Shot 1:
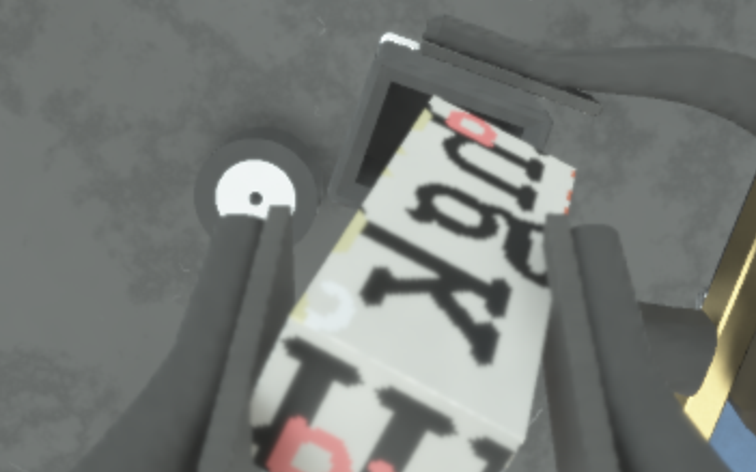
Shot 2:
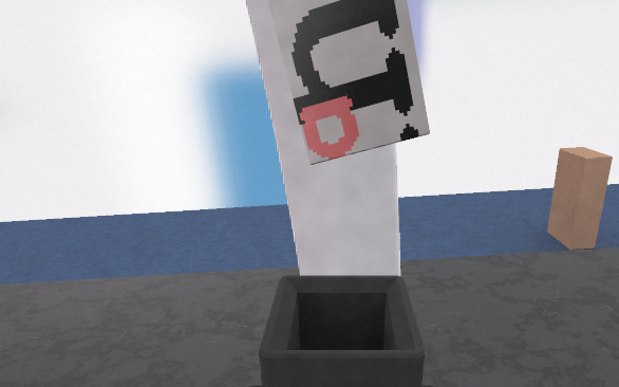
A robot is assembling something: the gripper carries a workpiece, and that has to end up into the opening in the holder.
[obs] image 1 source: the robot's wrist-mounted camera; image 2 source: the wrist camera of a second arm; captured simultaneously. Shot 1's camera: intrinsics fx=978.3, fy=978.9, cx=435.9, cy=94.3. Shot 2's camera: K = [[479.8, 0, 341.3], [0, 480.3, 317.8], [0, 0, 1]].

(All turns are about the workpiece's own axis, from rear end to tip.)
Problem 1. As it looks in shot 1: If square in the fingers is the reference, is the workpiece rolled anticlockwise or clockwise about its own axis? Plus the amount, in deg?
23° clockwise

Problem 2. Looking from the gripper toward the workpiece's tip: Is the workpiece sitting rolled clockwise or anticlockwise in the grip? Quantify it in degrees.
23° clockwise
